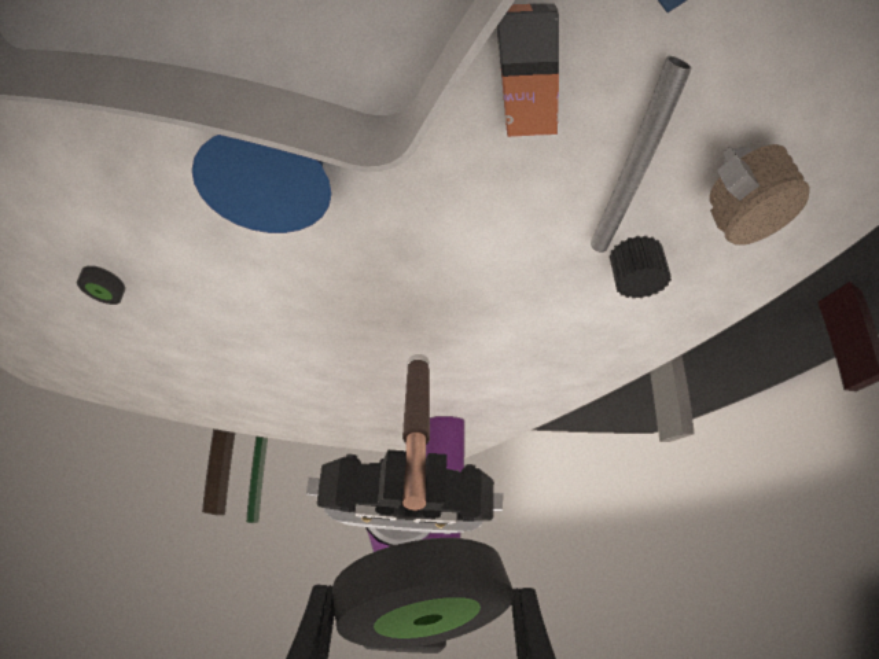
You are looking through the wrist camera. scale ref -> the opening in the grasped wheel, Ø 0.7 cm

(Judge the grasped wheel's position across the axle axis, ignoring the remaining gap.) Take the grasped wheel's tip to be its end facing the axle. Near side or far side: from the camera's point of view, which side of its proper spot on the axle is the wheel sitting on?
Near side
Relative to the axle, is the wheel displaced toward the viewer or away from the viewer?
Toward the viewer
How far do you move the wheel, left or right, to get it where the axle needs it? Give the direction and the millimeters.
1.3 mm left
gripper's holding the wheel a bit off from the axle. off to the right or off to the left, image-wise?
to the right
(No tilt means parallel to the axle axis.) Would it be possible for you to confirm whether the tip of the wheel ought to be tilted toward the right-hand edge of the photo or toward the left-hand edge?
It ought to be tilted toward the right-hand edge.
